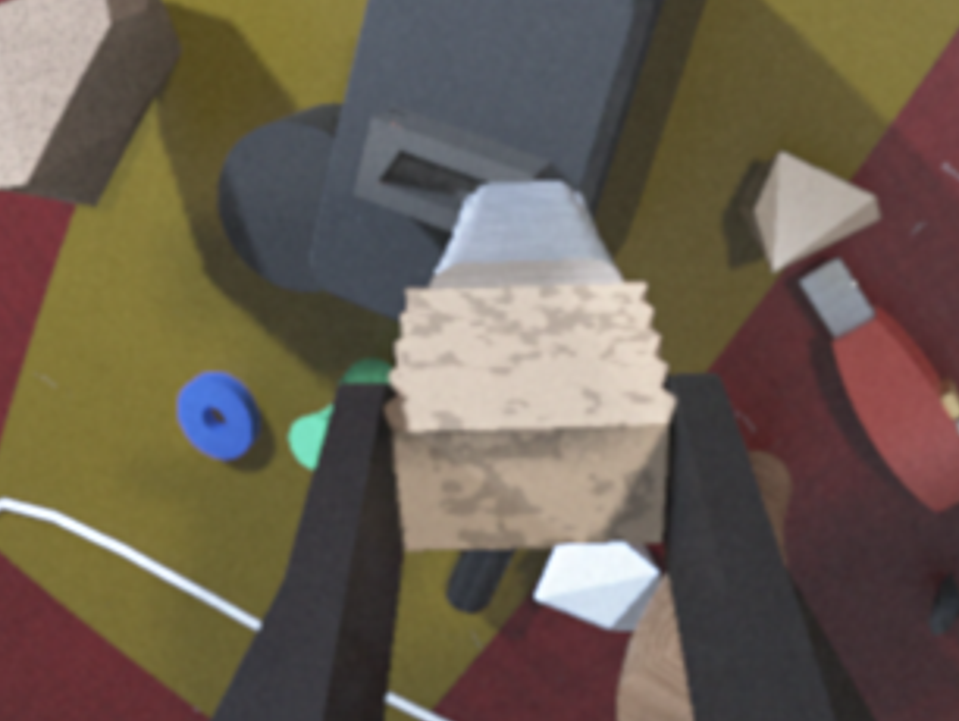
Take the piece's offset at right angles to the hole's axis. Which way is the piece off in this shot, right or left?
It's off to the right.
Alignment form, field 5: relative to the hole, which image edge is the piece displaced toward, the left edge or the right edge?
Right edge
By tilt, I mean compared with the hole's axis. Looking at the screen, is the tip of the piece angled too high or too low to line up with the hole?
Too high
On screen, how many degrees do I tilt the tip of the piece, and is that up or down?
6°, down
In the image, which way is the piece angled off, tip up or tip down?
Tip up
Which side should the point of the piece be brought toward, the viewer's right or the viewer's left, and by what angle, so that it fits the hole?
The viewer's right, 17°
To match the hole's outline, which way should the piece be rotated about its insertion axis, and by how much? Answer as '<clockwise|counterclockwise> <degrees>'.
clockwise 17
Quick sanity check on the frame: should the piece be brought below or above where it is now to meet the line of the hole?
Below
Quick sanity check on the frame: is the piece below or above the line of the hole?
Above
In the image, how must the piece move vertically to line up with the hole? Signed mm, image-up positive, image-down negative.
-3 mm
